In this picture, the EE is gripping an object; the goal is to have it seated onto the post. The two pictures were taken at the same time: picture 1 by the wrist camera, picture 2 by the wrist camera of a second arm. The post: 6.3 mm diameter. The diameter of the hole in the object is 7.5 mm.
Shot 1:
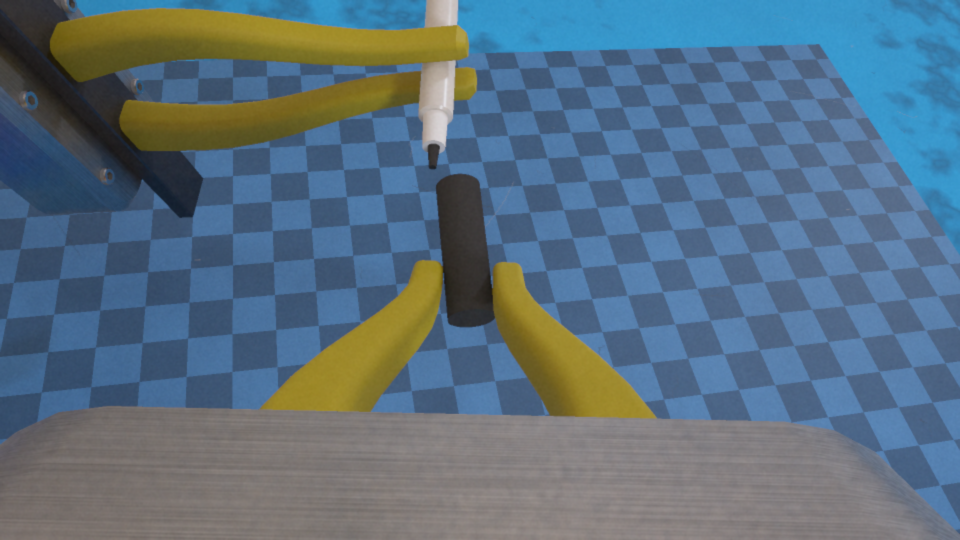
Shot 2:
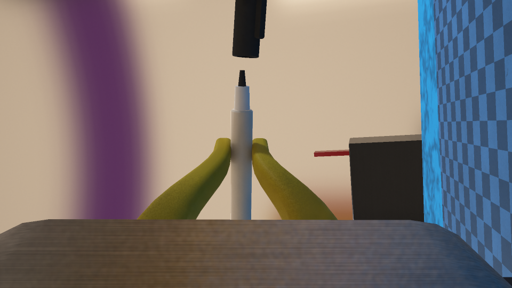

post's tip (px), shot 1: (432, 167)
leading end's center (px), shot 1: (457, 185)
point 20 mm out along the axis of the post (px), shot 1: (428, 237)
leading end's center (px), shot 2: (245, 56)
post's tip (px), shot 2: (242, 70)
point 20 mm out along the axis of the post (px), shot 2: (242, 16)
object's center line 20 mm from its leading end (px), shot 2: (248, 5)
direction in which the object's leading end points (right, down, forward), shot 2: [-0.07, 0.99, 0.13]
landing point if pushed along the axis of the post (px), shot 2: (245, 69)
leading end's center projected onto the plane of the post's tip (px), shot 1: (458, 168)
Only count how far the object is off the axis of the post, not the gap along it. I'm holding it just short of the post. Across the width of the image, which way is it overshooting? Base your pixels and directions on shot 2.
To the right.
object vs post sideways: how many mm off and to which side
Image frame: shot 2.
1 mm, right
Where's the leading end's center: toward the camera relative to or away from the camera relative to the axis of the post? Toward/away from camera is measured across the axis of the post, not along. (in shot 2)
away
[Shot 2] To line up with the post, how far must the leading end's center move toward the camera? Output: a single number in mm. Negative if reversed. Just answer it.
+6
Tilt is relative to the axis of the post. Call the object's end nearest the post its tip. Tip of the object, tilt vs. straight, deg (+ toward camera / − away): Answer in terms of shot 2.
6°
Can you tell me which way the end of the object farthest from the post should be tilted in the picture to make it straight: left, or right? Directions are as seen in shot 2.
Left
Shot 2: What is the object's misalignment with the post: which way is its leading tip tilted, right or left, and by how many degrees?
Left, 3 degrees
